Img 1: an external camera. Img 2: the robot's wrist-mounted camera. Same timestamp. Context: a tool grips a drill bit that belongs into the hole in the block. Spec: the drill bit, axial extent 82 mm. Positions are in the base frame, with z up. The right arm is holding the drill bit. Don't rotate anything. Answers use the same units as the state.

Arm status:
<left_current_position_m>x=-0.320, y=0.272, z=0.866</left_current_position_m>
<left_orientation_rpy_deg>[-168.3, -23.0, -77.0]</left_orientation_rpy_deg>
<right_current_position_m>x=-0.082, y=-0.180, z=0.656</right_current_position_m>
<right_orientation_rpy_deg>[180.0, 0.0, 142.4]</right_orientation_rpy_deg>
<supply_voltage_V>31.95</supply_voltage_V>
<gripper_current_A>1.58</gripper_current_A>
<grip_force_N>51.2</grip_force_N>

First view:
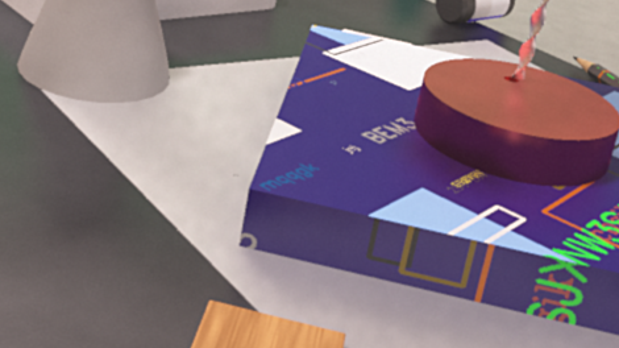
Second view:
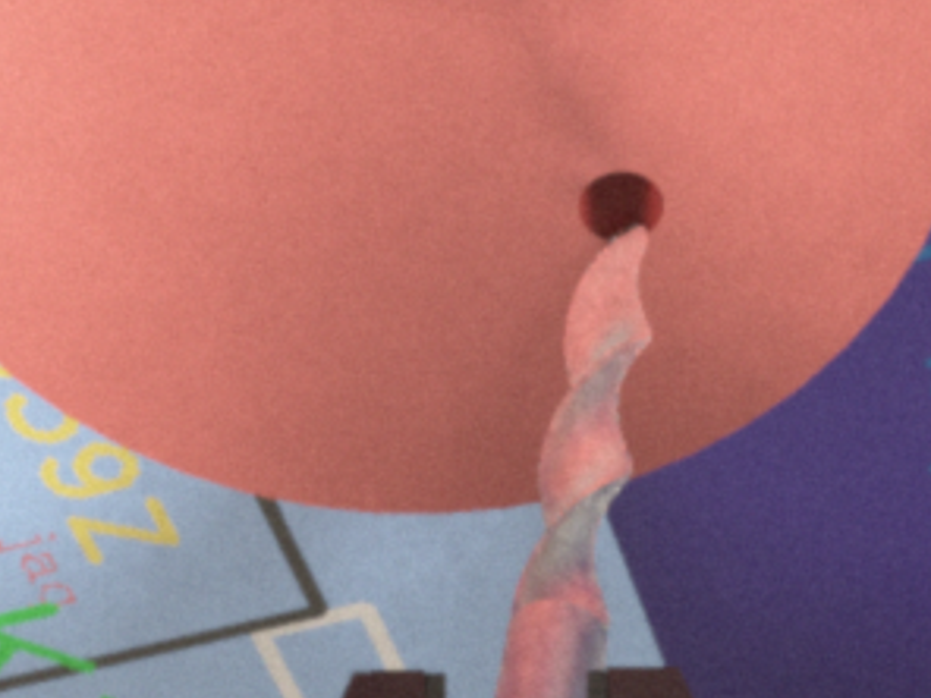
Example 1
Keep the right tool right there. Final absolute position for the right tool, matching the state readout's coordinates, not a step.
x=-0.082, y=-0.180, z=0.656
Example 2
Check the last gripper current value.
1.58 A
